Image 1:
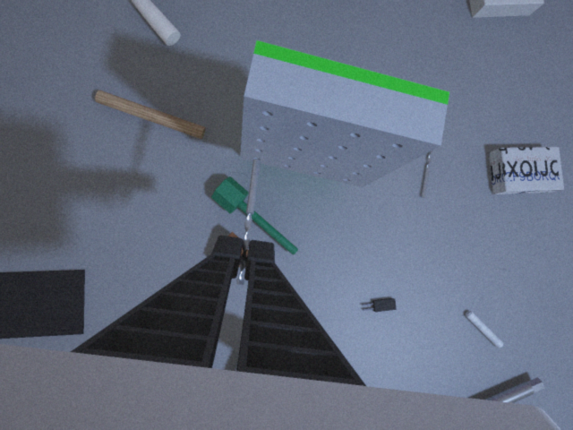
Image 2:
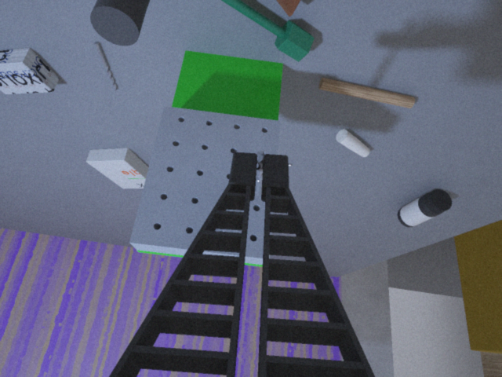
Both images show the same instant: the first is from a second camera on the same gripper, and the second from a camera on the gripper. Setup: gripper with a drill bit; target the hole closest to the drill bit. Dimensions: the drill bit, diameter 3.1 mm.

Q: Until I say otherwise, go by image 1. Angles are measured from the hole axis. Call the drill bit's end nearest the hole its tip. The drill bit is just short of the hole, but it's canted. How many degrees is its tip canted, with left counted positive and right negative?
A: +4°
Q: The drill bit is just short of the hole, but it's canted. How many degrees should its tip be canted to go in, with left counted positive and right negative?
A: -4°
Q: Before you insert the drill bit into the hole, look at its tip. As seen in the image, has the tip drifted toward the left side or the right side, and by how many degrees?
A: The left side, 4 degrees
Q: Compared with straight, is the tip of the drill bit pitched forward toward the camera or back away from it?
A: The tip is pitched back away from the camera.
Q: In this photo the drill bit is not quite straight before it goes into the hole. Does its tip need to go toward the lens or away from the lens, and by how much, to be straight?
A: Toward the lens, 6°
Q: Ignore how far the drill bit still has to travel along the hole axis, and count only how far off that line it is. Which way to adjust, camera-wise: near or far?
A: Near.
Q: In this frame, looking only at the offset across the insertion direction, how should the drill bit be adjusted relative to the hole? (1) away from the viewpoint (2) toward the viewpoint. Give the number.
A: 2
